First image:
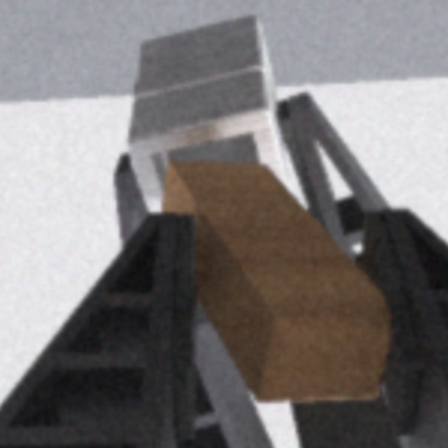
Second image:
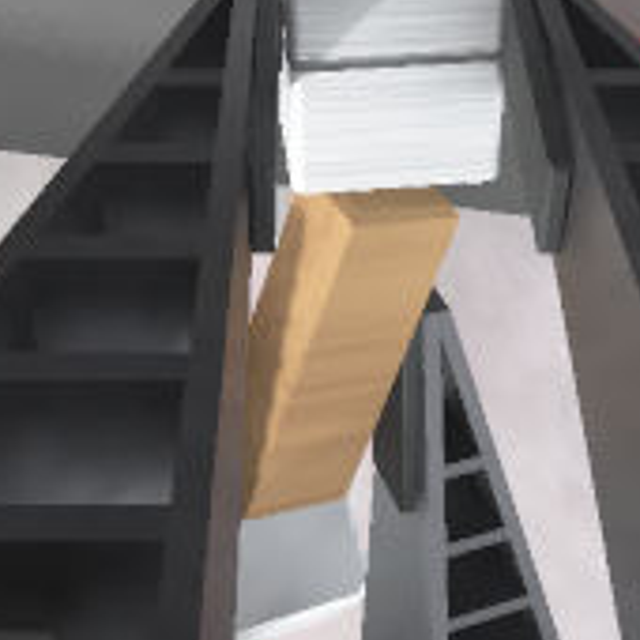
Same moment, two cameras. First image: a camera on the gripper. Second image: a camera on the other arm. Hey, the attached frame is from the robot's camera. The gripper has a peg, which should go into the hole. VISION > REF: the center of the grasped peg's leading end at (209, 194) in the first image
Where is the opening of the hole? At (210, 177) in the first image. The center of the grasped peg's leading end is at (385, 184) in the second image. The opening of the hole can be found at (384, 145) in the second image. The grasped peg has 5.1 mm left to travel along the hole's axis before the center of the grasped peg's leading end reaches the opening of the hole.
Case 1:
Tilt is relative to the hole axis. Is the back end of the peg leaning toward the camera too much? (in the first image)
Yes

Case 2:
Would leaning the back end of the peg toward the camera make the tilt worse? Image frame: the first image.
Yes

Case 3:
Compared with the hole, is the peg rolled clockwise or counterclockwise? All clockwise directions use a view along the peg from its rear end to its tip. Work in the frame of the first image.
Clockwise

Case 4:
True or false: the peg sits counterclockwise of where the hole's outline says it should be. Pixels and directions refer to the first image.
False.

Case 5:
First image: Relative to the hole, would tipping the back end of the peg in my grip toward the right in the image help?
No

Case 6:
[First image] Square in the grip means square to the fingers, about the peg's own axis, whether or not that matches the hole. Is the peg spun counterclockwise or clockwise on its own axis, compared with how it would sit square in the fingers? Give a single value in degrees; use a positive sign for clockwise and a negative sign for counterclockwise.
10
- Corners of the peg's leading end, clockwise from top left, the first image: (172, 164), (255, 167), (245, 222), (163, 221)
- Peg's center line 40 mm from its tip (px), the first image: (313, 337)
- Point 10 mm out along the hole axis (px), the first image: (211, 211)
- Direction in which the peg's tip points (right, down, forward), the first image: [-0.29, -0.46, 0.84]
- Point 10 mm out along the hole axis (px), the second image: (383, 220)
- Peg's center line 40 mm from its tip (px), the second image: (285, 449)
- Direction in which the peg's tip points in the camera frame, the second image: [0.29, -0.87, -0.40]
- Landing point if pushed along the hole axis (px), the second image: (385, 144)
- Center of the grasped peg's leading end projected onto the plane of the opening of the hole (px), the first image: (209, 177)

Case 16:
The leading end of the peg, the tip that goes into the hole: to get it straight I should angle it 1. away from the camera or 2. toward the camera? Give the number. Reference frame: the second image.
2

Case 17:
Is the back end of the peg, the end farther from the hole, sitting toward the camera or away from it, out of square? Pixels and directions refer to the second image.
Toward the camera
